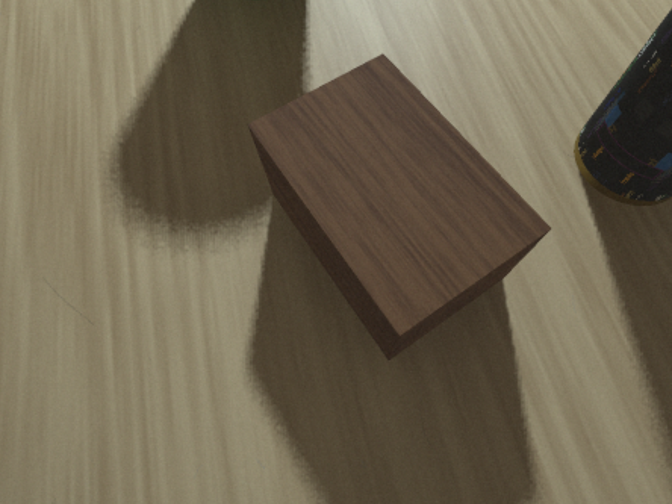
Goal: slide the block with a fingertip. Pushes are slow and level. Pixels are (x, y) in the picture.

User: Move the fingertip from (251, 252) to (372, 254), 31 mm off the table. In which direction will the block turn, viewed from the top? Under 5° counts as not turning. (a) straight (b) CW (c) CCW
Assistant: c
